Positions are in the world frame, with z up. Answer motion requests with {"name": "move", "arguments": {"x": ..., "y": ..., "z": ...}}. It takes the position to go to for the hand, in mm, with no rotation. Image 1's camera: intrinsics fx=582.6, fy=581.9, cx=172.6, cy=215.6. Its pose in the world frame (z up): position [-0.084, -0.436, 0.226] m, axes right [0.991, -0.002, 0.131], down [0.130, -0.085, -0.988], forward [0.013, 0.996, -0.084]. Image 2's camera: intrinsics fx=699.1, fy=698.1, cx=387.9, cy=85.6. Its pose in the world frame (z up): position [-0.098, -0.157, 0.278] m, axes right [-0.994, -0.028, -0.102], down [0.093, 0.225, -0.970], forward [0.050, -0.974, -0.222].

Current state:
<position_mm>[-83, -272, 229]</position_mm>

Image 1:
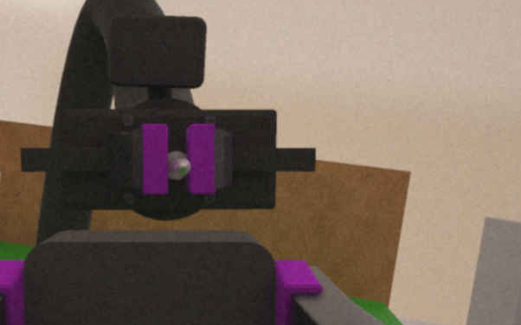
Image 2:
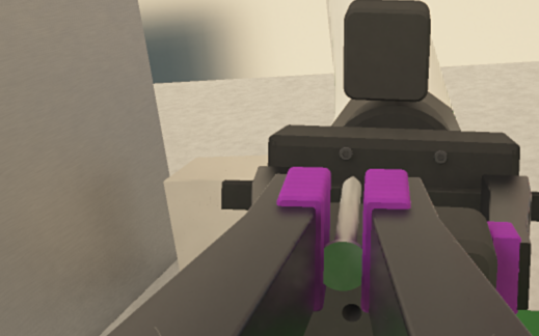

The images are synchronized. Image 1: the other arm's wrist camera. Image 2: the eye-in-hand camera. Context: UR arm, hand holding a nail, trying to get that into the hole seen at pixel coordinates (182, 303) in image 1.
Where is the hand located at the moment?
[-83, -272, 229]

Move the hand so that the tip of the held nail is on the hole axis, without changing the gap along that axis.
{"name": "move", "arguments": {"x": -79, "y": -272, "z": 197}}
